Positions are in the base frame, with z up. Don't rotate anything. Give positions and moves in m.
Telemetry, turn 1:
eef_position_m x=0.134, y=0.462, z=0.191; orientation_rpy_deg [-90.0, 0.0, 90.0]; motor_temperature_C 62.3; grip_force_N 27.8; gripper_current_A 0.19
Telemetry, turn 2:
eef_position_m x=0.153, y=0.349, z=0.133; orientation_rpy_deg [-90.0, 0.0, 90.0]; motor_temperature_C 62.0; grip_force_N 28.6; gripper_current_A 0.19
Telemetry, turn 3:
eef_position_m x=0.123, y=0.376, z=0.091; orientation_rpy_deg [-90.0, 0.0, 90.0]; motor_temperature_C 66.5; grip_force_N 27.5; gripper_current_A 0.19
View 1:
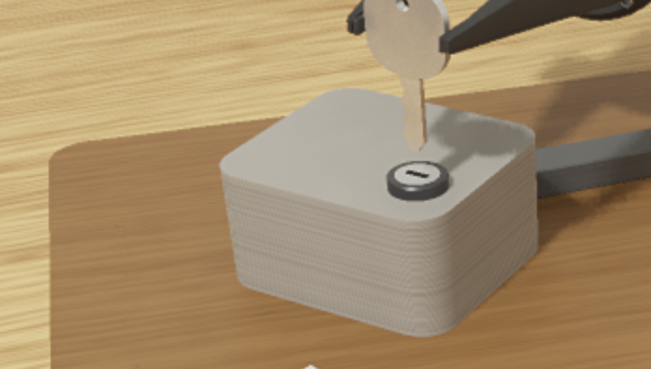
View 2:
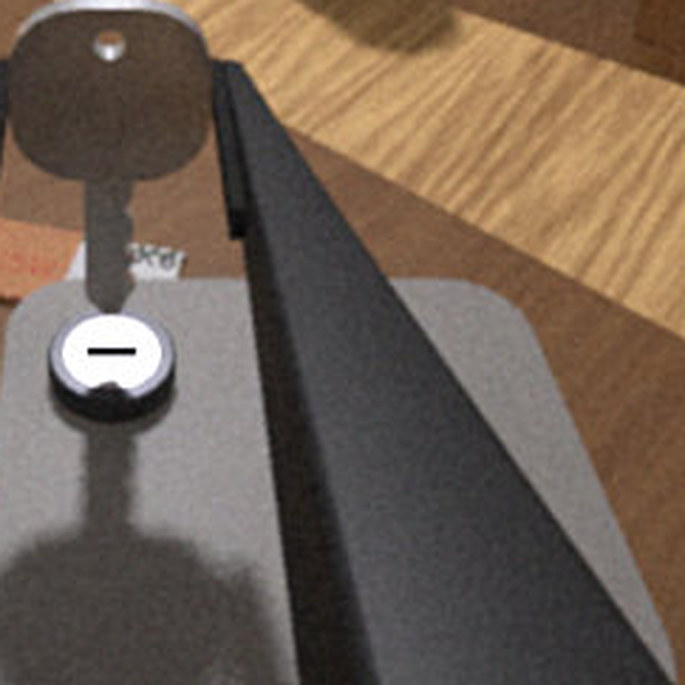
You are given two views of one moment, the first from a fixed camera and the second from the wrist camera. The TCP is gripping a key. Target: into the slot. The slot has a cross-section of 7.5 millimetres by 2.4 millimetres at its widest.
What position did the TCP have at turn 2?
x=0.153, y=0.349, z=0.133
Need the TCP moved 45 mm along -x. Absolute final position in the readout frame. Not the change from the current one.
x=0.078, y=0.376, z=0.091
